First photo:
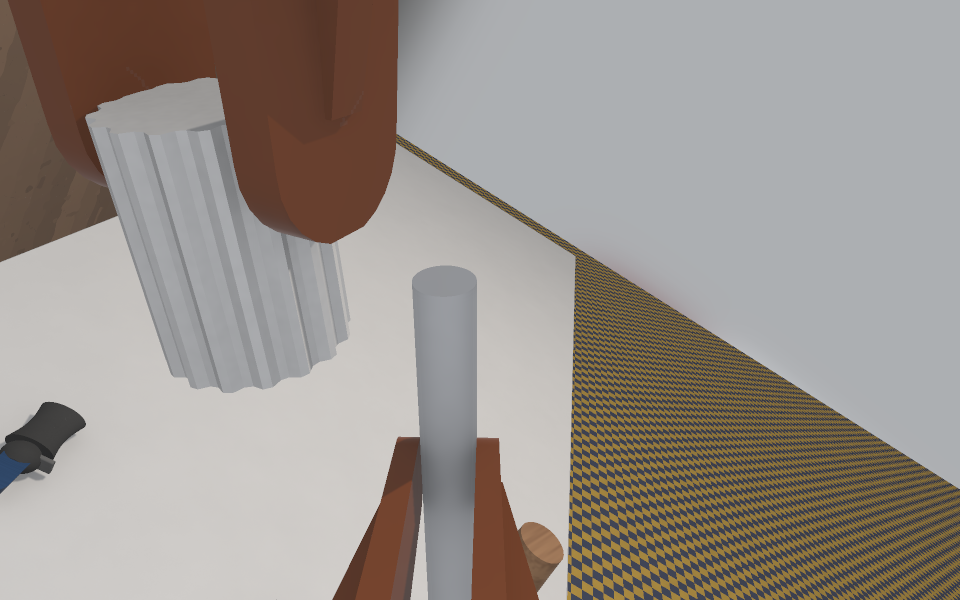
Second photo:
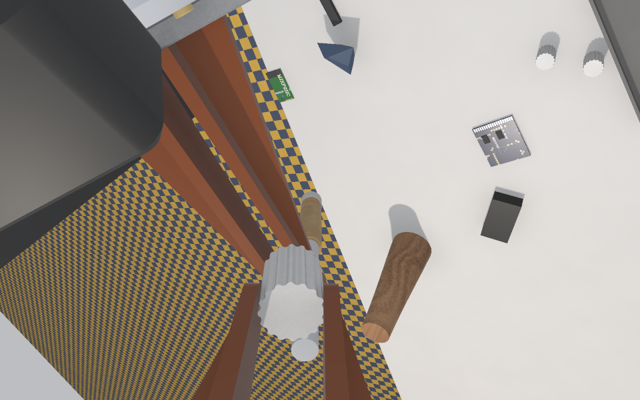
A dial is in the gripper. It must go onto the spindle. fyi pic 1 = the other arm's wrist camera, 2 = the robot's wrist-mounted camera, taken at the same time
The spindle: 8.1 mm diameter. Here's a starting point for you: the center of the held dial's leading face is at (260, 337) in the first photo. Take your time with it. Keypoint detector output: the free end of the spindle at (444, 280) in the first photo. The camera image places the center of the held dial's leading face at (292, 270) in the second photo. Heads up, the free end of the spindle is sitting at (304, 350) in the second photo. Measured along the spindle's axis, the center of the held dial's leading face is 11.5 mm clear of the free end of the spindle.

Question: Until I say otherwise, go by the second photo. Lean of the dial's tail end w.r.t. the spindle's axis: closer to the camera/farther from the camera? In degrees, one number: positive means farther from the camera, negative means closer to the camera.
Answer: -2
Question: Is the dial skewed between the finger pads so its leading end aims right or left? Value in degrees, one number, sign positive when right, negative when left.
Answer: -2
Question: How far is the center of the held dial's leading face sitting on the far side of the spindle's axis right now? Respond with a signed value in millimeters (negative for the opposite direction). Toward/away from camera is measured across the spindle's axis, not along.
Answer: -32.7
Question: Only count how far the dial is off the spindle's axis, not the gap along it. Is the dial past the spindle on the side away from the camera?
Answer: No
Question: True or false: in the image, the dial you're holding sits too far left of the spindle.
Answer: True
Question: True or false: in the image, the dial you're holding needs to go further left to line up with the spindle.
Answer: False
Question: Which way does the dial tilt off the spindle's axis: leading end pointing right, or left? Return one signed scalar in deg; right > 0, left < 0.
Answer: -2
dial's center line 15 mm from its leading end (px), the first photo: (216, 155)
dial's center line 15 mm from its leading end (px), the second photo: (291, 302)
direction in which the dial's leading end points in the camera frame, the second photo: [-0.04, -0.33, 0.94]
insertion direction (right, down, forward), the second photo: [0.00, -0.35, 0.94]
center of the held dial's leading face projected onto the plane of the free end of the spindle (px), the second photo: (294, 249)
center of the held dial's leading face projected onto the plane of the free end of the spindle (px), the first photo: (280, 447)
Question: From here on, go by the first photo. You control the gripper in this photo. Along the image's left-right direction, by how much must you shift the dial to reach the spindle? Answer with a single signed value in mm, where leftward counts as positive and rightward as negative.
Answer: -18.0 mm
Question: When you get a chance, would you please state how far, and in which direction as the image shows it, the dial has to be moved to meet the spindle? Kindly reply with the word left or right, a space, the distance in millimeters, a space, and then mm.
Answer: right 18.0 mm
